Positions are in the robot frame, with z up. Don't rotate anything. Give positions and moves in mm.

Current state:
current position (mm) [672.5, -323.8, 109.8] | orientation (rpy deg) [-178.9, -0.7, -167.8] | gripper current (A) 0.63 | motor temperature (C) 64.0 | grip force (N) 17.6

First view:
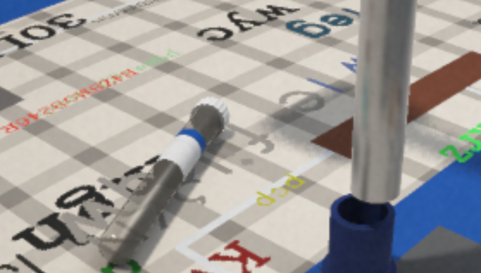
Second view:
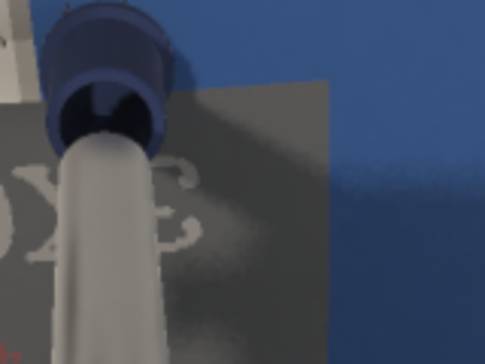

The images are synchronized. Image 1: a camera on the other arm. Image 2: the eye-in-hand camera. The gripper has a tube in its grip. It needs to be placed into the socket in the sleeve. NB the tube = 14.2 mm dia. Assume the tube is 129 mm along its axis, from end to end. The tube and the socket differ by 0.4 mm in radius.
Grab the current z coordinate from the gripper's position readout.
109.8 mm
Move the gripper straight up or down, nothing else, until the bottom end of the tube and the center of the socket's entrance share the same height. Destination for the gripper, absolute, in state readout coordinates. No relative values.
[672.5, -323.8, 100.8]
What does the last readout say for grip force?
17.6 N
